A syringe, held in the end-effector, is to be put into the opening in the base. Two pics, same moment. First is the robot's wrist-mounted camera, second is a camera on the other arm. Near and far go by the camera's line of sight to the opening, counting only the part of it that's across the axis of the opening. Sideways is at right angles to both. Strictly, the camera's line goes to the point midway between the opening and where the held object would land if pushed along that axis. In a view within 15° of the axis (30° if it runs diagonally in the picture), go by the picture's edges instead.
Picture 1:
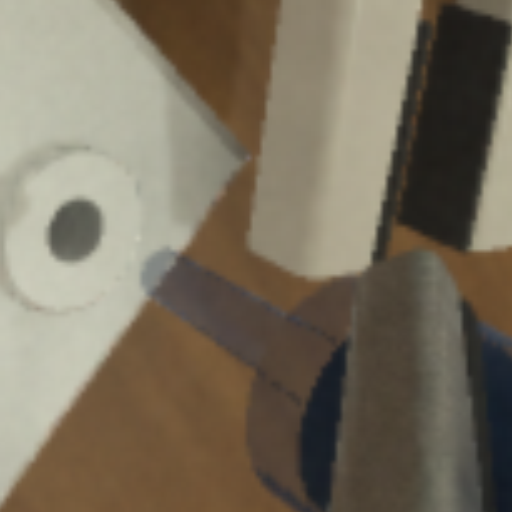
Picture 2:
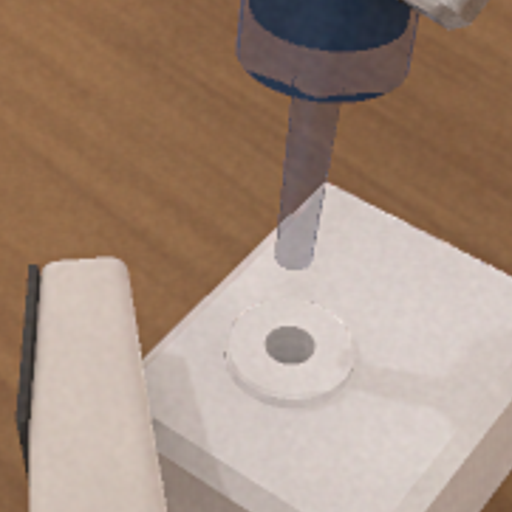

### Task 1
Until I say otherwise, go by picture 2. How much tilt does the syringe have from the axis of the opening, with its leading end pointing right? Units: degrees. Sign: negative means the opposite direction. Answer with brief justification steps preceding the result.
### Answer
Leading end at (293, 258)
20 mm back along its center line: (317, 90)
If it were straight, that would be at (307, 106)
The difference has a component of 8.1 px right
At about 11.23 px/mm, that's 8.1 / 11.23 = 0.7 mm
Its tail end leans asin(0.7 / 20) = 2° that way, so its leading end points left
Final answer: -2

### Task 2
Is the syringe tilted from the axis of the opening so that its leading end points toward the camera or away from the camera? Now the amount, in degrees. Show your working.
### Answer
If it were straight, the syringe would be seen about 43° from end-on
It's seen about 50° from end-on
Its tail end leans 50 - 43 = 7° away from the camera, so its leading end points toward the camera
Final answer: toward, 7°

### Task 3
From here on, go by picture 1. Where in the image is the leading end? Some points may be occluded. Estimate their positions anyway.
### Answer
(161, 272)

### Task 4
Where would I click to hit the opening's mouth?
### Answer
(75, 230)

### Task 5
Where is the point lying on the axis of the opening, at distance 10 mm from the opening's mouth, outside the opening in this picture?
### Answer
(143, 253)

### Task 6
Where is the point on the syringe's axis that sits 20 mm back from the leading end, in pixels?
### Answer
(310, 366)

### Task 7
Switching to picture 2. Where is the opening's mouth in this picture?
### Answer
(289, 345)

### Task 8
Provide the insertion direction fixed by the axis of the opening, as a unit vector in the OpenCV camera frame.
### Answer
[0.01, 0.70, 0.71]

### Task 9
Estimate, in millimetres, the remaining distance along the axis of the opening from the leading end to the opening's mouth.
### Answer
12.1 mm

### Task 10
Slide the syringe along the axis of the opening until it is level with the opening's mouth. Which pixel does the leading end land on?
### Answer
(286, 336)

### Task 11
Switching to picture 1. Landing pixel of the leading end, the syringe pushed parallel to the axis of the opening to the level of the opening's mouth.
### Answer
(77, 244)

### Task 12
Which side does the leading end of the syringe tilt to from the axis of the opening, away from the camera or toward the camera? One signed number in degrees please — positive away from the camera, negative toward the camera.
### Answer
1
